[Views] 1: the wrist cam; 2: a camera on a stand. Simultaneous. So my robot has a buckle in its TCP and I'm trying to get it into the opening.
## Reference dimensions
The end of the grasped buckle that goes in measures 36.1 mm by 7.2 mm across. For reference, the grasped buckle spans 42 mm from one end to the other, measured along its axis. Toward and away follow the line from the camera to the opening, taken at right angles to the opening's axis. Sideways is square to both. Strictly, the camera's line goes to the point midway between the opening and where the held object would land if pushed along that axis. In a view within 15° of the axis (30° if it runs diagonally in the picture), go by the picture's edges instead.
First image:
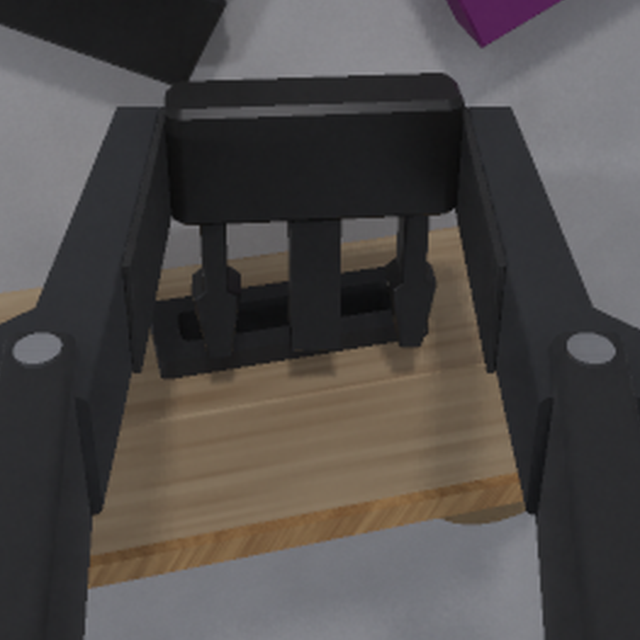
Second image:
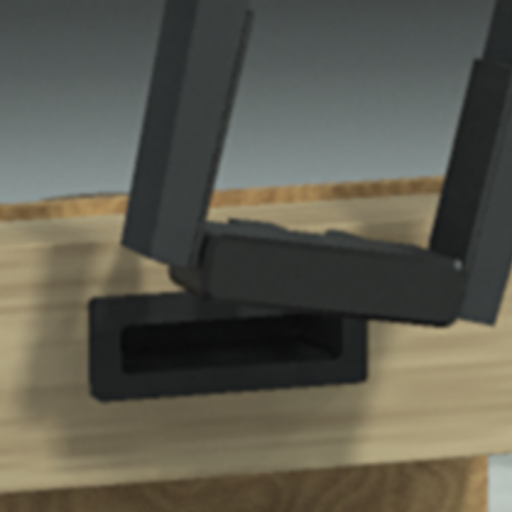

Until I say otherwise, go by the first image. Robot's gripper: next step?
Twist the buckle 10.0° counterclockwise, as seen from its back end. Move the buckle 0.4 cm left and 1.7 cm away from the camera. Then guide it straight in.
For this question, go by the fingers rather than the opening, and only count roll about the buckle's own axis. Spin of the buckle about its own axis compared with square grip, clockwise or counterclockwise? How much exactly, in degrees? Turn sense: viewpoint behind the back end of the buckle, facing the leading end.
Counterclockwise, 4.4°
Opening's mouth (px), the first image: (287, 310)
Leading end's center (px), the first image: (313, 337)
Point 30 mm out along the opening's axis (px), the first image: (285, 157)
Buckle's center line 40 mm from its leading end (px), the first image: (313, 106)
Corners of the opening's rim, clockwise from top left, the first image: (175, 313), (384, 280), (398, 307), (182, 342)
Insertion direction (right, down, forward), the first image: [0.00, 0.86, 0.50]
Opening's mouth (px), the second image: (232, 342)
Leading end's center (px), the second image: (245, 242)
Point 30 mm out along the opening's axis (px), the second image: (293, 374)
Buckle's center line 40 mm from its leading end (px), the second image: (330, 279)
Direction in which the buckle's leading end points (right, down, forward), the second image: [-0.18, -0.23, 0.96]
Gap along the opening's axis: 0.8 cm
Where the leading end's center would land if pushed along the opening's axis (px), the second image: (230, 235)
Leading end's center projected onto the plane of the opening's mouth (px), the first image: (313, 375)
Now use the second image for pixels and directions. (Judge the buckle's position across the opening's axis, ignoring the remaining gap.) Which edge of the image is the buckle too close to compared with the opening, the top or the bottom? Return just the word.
top
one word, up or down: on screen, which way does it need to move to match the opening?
down
